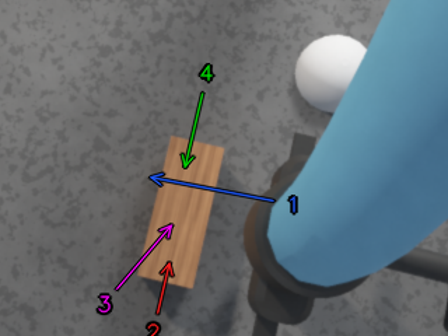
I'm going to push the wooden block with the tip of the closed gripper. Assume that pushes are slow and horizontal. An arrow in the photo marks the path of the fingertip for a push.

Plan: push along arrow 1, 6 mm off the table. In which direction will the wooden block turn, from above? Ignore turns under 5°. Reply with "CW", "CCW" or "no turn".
CCW

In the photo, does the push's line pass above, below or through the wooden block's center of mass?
Above it

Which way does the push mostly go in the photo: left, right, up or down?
left
